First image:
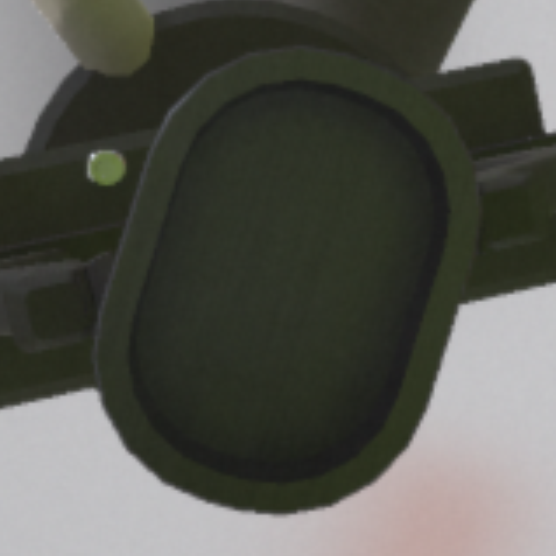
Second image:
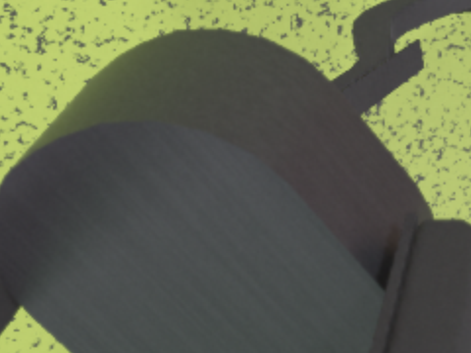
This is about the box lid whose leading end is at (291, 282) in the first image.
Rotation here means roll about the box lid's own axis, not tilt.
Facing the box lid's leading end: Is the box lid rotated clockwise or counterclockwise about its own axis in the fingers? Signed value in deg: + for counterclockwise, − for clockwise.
-30
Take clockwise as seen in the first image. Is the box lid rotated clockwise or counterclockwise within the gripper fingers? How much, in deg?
Clockwise, 30 deg
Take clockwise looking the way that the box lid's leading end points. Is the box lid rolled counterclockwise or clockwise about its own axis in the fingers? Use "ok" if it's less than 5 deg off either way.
Counterclockwise
